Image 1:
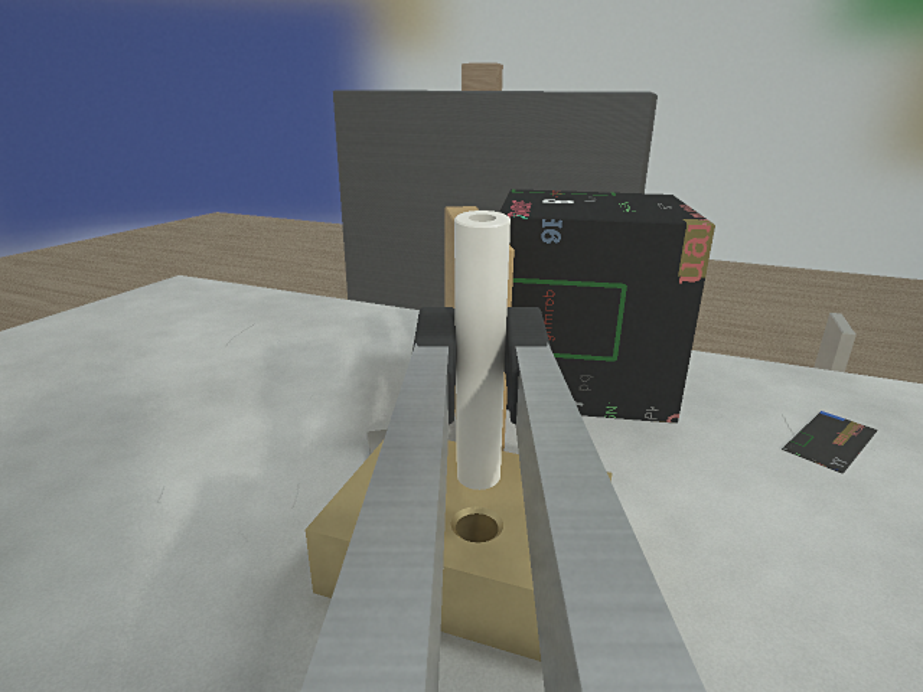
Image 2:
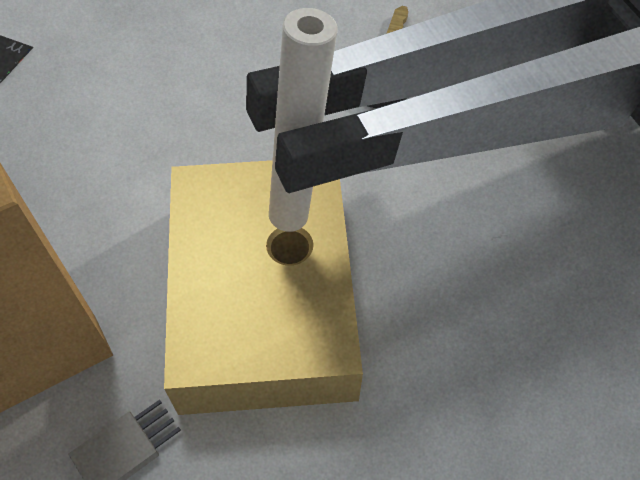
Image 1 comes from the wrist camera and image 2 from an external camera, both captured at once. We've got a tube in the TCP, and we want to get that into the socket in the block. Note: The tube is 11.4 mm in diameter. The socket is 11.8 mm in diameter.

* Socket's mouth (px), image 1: [477, 523]
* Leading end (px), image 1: [478, 474]
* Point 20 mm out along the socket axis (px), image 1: [478, 462]
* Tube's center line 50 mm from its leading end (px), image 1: [481, 299]
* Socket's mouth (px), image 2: [289, 245]
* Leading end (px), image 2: [288, 215]
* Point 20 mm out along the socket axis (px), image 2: [287, 208]
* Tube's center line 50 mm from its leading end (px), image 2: [303, 88]
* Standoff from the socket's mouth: 16.4 mm
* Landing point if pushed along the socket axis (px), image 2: [290, 244]
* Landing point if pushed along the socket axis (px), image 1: [477, 524]
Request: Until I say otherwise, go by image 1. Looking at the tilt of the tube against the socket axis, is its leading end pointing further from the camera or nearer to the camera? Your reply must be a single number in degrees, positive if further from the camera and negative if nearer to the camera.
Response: +6.0
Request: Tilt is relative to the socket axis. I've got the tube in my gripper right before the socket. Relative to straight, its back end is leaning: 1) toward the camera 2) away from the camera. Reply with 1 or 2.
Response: 1
